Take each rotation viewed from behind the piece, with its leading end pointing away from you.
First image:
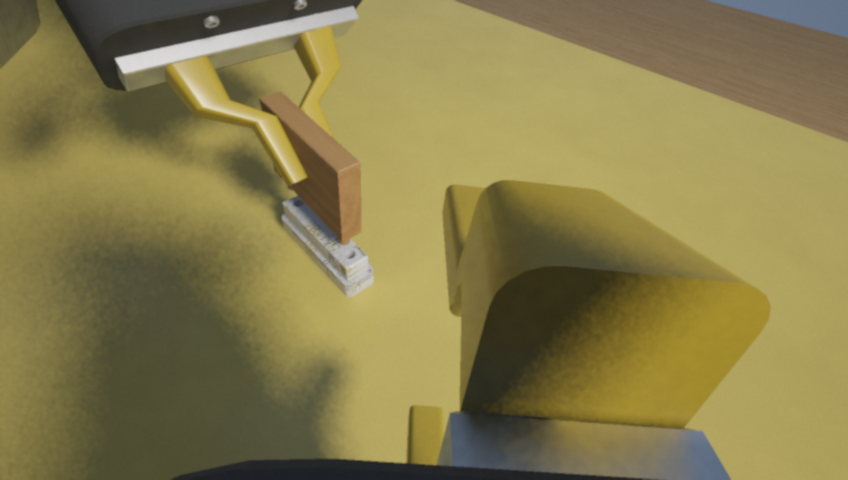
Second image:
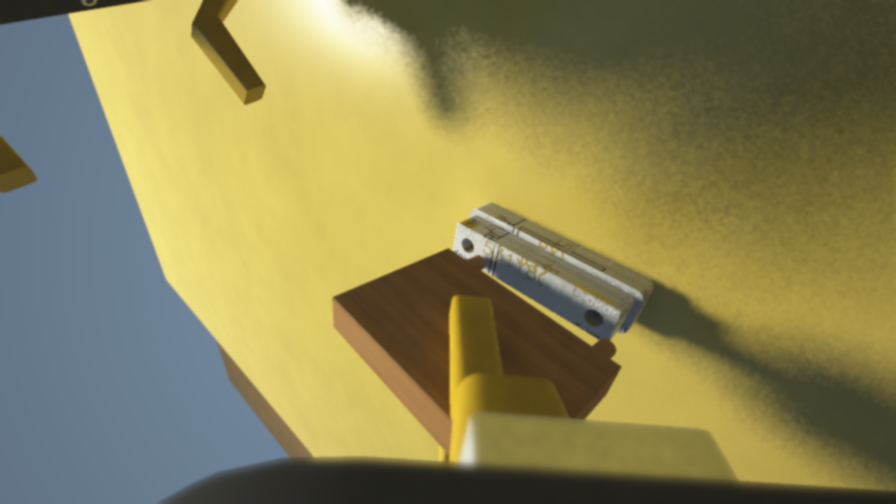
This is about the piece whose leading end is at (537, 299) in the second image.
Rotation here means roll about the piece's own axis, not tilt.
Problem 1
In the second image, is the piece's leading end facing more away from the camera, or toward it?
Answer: away
